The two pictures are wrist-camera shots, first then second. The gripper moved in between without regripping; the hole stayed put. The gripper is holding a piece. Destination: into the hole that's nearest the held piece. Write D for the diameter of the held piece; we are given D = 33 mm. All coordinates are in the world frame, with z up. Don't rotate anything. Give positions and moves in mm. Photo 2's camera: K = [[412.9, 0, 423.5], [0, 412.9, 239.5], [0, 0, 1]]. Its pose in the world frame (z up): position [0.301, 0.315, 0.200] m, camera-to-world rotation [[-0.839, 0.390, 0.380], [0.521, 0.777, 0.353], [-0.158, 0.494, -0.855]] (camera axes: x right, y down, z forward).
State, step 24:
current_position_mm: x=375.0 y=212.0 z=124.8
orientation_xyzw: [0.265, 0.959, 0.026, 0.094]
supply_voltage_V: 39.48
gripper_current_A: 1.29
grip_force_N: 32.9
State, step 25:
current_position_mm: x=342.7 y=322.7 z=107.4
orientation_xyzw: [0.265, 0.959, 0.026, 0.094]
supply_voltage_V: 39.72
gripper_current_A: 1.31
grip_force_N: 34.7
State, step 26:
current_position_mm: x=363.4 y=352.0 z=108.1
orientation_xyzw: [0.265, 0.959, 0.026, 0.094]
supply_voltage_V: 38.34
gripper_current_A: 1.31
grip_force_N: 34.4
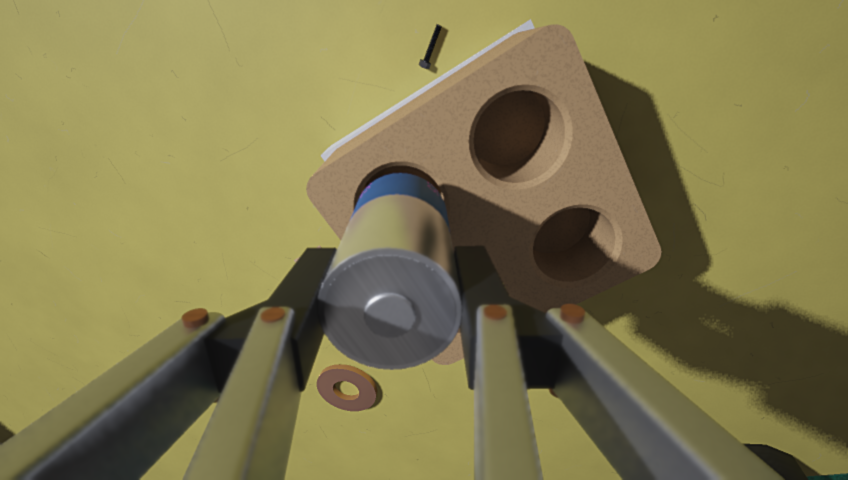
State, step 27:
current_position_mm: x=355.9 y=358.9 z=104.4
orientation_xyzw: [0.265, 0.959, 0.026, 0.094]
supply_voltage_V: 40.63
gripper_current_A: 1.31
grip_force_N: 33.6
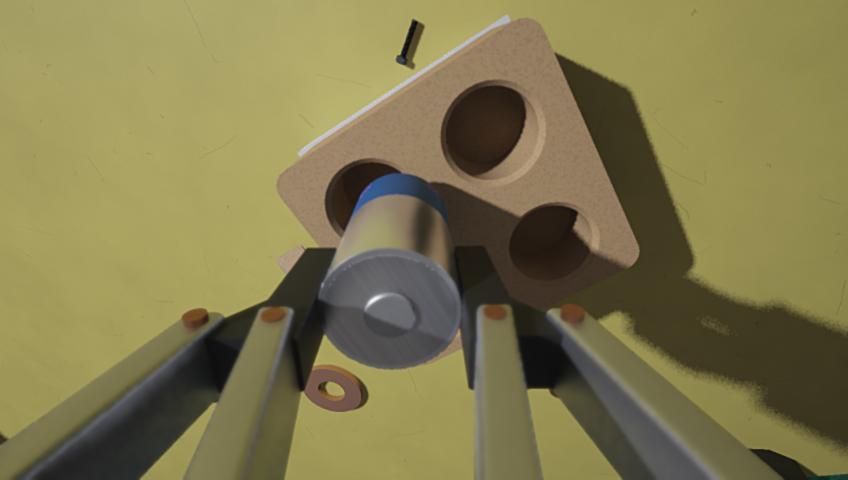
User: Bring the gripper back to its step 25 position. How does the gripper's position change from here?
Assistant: x=-13.2 y=-36.2 z=3.0
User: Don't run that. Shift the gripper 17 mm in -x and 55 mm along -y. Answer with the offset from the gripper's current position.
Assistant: x=-17.0 y=-55.0 z=0.0
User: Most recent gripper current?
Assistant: 1.31 A
